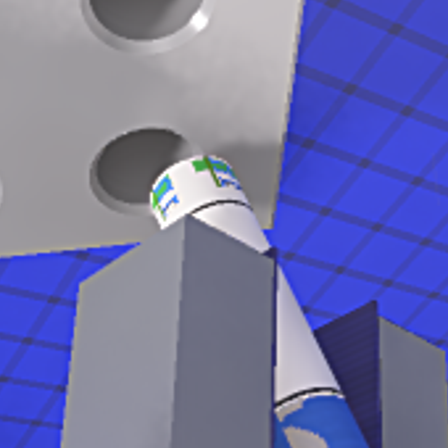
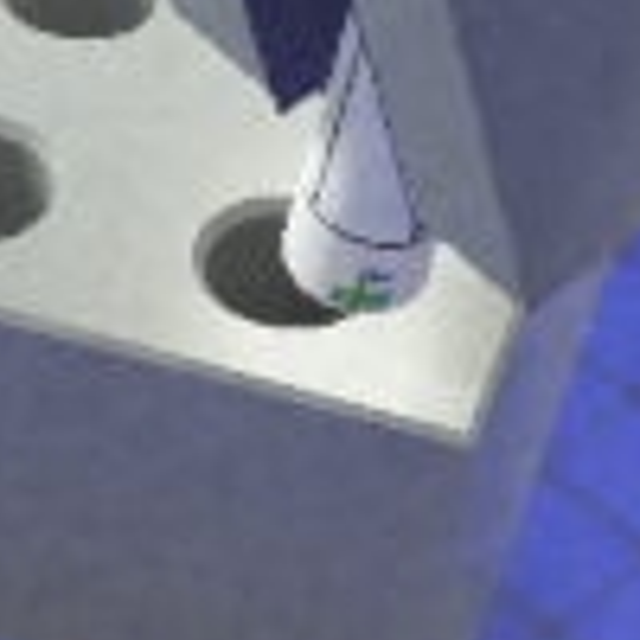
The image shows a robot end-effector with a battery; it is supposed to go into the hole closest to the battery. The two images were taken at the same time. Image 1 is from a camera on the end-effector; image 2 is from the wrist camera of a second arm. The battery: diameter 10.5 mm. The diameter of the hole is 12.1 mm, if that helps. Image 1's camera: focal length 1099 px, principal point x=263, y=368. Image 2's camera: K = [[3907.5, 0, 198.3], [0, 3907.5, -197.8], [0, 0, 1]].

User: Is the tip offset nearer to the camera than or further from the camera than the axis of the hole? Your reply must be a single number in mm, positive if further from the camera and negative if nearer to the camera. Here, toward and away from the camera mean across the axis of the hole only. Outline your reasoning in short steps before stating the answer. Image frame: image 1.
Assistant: Image 1: tip at x=191, y=186, hole at x=148, y=173
Image 2: tip at x=355, y=259, hole at x=290, y=260
Let g be the gap along the axis, d the offset away from image 1's camera, and s the offset to the right in image 1
s ≈ 4.6 mm
In image 1 it looks 2.6 mm out along the axis: 0.69 g + 0.72 d - 0.02 s = 2.6
In image 2 it looks 0.5 mm out along the axis: 0.73 g - 0.68 d - 0.02 s = 0.5
Solving: g = 2.3 mm, d = 1.6 mm
Answer: +1.6
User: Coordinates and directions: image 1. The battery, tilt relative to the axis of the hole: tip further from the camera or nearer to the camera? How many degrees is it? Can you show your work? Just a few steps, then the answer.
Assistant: Tip at x=191, y=186
30 mm back along its center line: x=284, y=388
If it were straight, that would be at x=245, y=385
The difference has a component of 15.8 px further from the camera
At about 5.36 px/mm, that's 15.8 / 5.36 = 2.9 mm
Its back end leans asin(2.9 / 30) = 6° that way, so its tip points nearer to the camera
Answer: nearer, 6°
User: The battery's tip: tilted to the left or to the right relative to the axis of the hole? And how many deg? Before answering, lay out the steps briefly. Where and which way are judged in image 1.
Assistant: Tip at x=191, y=186
30 mm back along its center line: x=284, y=388
If it were straight, that would be at x=245, y=385
The difference has a component of 38.0 px to the right
At about 9.52 px/mm, that's 38.0 / 9.52 = 4.0 mm
Its back end leans asin(4.0 / 30) = 8° that way, so its tip points to the left
Answer: left, 8°
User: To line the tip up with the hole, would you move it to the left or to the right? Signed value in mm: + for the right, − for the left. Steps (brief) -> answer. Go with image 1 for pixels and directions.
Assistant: Tip at x=191, y=186, hole at x=148, y=173
Gap along the axis ≈ 2.3 mm
Pushed straight in, it lands at x=187, y=173
Its miss has a component of 38.4 px to the right
Scale that way ≈ 8.34 px/mm
Offset = 38.4 / 8.34 = 4.6 mm
Answer: -4.6
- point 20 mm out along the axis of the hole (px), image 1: x=178, y=298
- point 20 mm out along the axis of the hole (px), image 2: x=309, y=44
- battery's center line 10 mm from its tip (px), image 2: x=384, y=165
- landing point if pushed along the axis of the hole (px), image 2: x=353, y=282
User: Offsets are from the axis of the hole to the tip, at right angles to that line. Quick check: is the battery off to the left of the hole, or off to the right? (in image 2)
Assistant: It's off to the right.
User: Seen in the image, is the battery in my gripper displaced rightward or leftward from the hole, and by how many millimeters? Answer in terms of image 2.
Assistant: Rightward, 4.6 mm
